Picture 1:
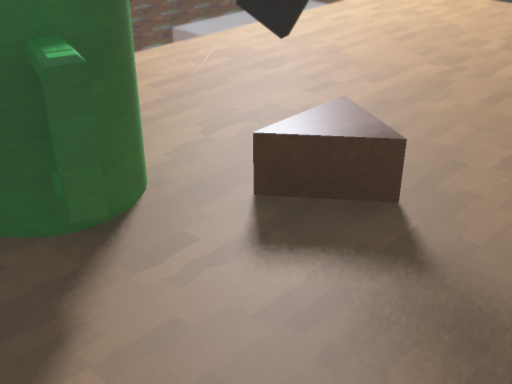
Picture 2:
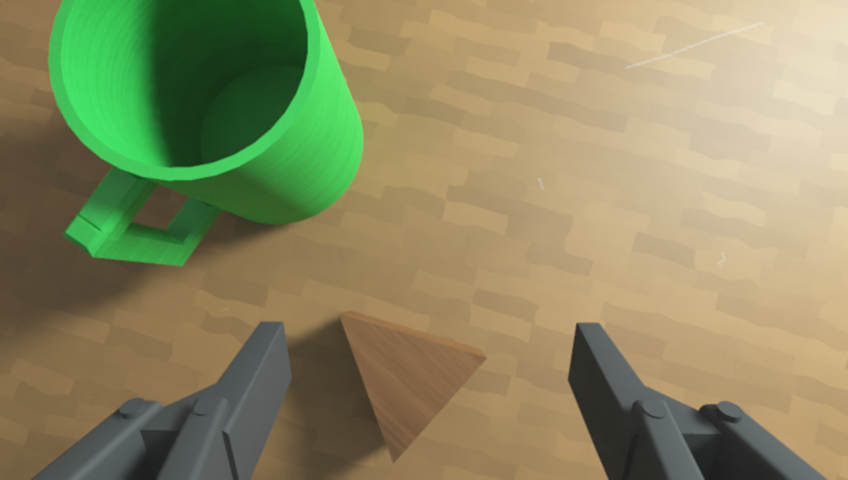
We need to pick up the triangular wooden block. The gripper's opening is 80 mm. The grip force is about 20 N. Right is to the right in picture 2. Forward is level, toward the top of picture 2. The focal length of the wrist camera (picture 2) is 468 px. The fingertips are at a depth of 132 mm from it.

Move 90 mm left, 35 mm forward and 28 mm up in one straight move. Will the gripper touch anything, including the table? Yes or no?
No
